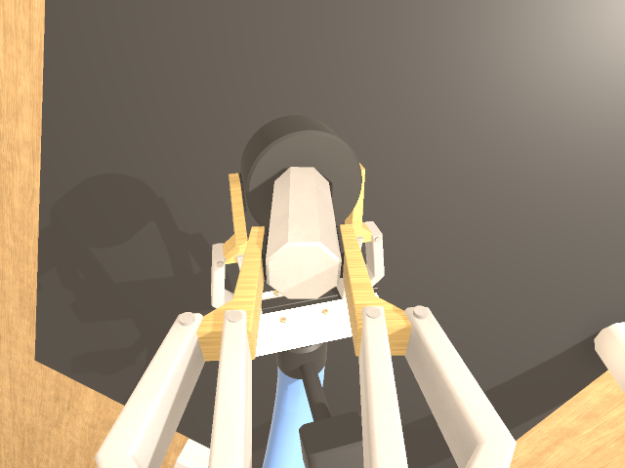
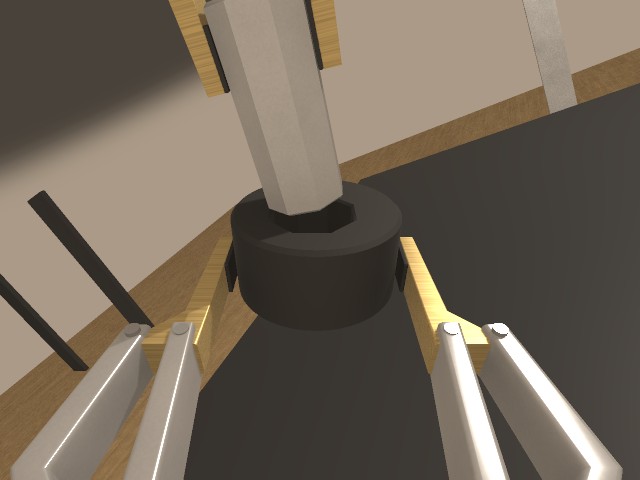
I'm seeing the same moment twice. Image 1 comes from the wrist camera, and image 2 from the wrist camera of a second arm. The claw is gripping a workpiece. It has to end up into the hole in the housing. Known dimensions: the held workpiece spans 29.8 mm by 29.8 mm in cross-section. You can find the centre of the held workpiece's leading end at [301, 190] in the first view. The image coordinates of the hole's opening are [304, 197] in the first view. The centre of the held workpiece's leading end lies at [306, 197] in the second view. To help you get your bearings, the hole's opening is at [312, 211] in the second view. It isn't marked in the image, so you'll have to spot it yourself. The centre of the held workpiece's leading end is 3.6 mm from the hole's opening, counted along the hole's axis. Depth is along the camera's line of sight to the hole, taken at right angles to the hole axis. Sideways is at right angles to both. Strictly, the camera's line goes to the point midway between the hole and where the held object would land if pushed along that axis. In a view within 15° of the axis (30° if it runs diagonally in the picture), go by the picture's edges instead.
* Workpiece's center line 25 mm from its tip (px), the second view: [291, 137]

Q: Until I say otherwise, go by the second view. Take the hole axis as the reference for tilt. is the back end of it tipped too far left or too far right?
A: left

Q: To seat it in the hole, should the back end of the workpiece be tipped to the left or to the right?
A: right
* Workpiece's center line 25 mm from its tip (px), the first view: [302, 214]
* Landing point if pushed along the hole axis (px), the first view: [300, 188]

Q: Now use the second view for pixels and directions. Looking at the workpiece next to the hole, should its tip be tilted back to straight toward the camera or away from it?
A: Its tip should be tilted back toward the camera.

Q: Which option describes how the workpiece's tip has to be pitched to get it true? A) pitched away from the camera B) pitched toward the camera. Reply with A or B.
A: B
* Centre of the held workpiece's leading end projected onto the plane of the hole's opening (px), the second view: [307, 205]
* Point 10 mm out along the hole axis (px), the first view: [308, 205]

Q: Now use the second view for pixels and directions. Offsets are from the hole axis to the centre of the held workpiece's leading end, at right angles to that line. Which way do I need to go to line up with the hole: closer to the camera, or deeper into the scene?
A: Closer to the camera.

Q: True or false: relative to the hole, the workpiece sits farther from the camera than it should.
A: True

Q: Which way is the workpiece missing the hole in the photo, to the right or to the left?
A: It's missing it to the left.
